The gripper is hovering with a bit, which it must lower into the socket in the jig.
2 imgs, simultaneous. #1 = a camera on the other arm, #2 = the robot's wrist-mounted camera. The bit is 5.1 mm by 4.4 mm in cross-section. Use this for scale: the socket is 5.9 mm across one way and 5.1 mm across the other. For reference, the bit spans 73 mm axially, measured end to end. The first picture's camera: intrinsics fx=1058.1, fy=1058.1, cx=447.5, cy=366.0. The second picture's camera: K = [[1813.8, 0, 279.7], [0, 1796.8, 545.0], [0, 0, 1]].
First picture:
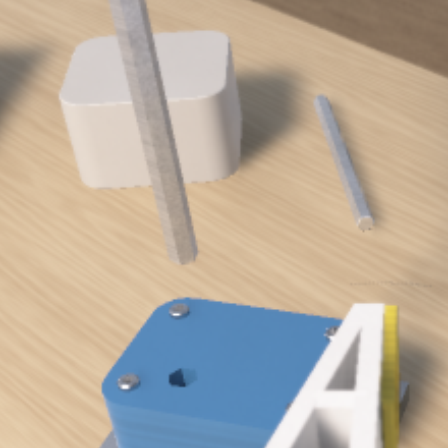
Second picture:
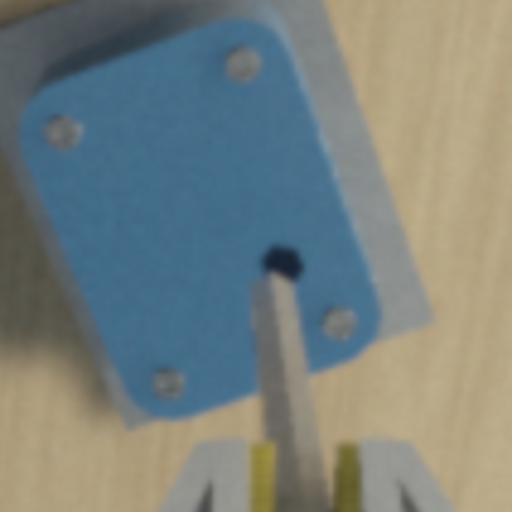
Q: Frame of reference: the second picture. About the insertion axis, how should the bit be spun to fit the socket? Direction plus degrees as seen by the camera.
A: CCW 21°

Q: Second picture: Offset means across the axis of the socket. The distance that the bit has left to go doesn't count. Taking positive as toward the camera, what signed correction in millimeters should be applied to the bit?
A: -5 mm

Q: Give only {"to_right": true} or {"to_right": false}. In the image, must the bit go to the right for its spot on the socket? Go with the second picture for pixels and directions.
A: {"to_right": true}
